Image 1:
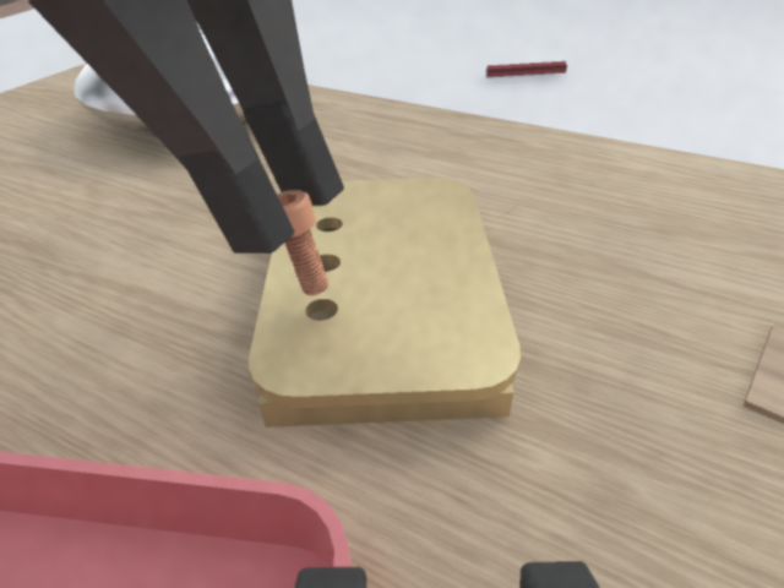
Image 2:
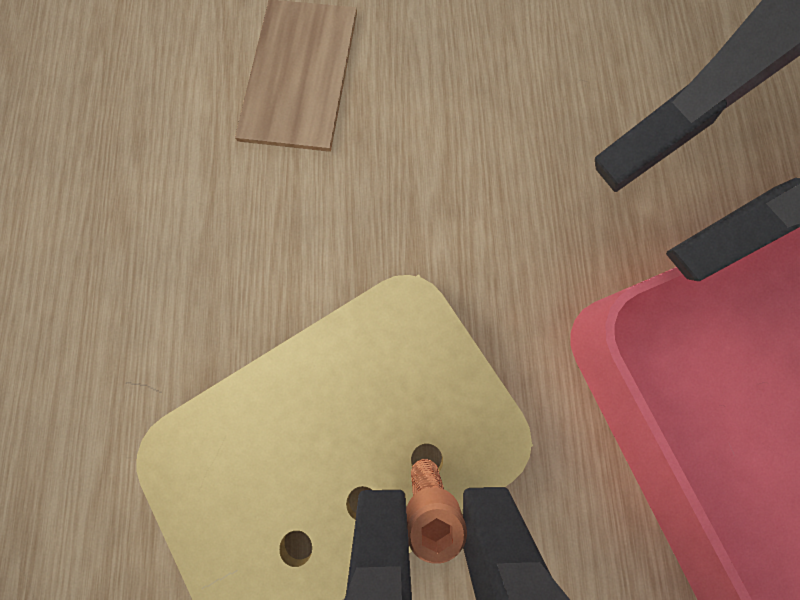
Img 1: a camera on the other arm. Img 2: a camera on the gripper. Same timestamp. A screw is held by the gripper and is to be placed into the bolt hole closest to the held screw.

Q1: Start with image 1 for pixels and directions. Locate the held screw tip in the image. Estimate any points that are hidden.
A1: [316, 287]

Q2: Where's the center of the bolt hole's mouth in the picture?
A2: [321, 309]

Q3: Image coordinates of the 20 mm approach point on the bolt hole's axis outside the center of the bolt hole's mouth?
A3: [314, 253]

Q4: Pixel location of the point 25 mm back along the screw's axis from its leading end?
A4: [288, 211]

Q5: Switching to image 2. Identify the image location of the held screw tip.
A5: [424, 472]

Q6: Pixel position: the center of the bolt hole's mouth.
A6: [426, 460]

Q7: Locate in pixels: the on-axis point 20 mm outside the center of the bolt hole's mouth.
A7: [430, 478]

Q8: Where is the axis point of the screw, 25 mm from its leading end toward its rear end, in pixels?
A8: [435, 526]

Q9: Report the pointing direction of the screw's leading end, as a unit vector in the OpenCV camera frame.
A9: [-0.02, 0.00, 1.00]

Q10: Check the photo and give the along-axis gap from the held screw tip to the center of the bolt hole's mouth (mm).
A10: 6.7 mm

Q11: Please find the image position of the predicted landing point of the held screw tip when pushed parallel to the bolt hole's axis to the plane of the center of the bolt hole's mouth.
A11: [423, 467]

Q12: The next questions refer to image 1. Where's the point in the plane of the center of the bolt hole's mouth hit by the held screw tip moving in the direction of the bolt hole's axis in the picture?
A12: [318, 305]

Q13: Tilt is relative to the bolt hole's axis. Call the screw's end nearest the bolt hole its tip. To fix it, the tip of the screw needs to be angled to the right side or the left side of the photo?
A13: It needs to be angled to the left side.

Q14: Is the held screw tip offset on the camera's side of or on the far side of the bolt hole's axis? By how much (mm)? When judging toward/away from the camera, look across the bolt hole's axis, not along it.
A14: far side, 1.9 mm

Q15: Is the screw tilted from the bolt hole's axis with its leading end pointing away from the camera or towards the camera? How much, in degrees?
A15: towards, 5°

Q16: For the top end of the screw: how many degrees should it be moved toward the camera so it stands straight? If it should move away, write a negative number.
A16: +5°

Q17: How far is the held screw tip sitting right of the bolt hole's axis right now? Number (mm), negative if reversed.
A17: -0.8

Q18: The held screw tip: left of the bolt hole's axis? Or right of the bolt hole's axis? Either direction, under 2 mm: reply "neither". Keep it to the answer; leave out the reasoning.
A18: neither

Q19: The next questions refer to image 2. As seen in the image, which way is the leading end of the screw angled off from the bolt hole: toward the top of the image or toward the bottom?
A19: top

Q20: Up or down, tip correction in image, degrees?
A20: Down 11°
